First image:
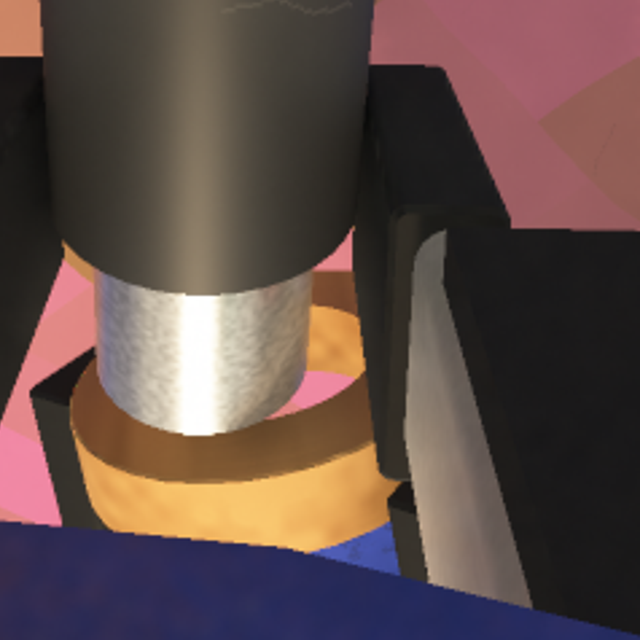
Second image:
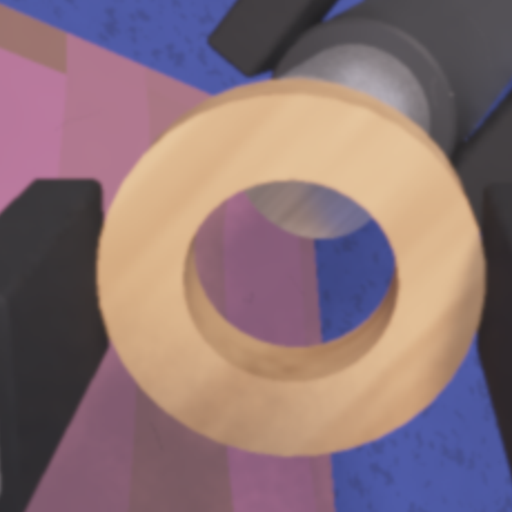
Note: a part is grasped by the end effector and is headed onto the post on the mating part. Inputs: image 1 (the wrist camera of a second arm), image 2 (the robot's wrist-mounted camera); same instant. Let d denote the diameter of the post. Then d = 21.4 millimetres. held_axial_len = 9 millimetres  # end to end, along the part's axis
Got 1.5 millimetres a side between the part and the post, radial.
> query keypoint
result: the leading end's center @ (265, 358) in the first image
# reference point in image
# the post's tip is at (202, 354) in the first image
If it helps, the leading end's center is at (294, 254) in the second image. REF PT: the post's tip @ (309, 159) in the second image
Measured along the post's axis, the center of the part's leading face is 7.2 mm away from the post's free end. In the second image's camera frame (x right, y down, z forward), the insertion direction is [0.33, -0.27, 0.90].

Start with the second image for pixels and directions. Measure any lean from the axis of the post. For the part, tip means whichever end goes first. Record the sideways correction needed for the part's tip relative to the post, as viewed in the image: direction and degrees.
Right, 19°

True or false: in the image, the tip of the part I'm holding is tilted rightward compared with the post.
False

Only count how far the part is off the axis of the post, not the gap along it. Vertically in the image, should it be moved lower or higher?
Higher

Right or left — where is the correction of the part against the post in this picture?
Left

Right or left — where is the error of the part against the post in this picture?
Right

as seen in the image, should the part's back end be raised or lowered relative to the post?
it should be lowered.

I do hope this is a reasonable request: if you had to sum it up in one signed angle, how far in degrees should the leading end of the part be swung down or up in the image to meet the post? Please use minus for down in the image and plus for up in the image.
+3°
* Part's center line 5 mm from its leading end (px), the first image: (273, 399)
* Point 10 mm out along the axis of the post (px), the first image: (201, 427)
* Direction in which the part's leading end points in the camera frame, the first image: [-0.18, -0.96, -0.21]
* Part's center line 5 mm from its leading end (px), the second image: (292, 270)
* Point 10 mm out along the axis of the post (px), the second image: (278, 185)
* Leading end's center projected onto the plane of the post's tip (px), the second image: (315, 232)
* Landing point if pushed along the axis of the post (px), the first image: (267, 307)

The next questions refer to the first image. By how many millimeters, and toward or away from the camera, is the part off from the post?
7.3 mm away from the camera.

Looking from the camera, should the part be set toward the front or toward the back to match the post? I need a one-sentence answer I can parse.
It should be set toward the front.
